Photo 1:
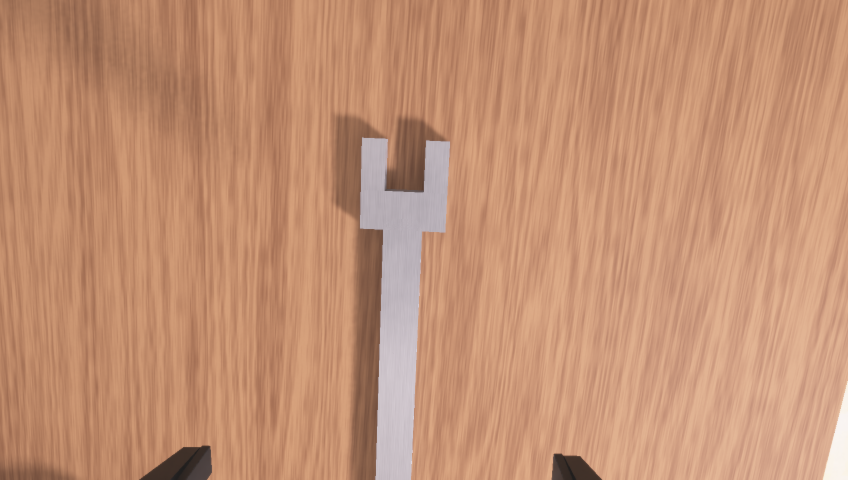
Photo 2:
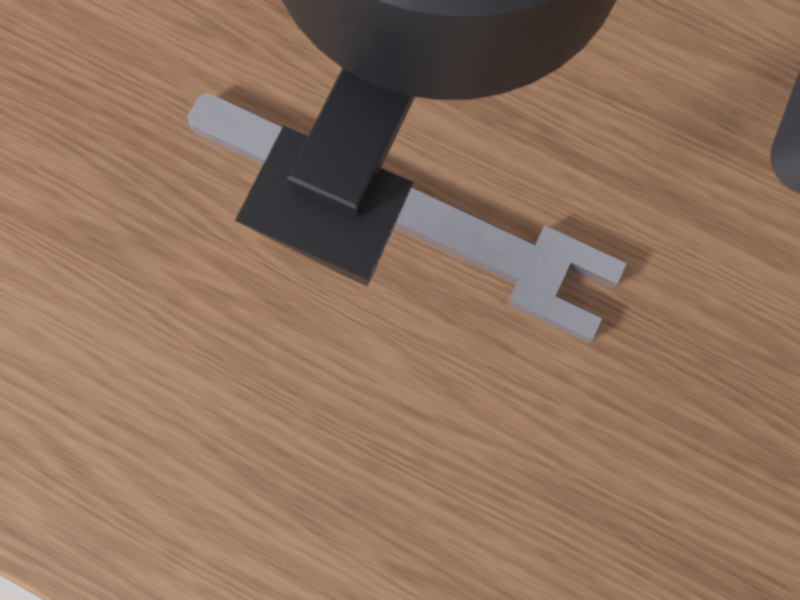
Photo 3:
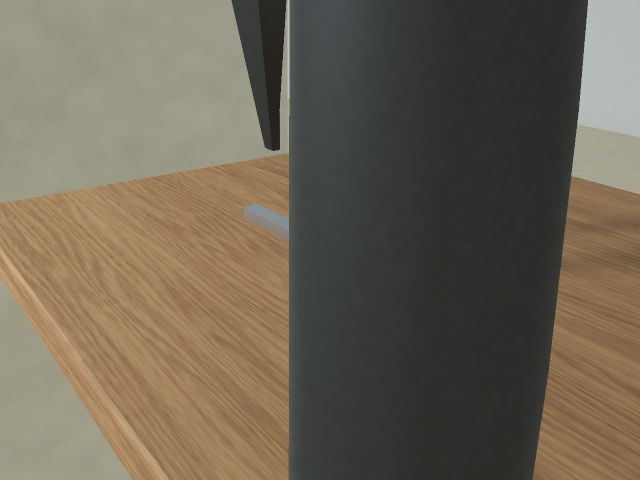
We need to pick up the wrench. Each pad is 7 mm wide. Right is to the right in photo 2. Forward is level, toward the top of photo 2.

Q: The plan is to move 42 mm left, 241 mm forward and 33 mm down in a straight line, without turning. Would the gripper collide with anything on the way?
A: No
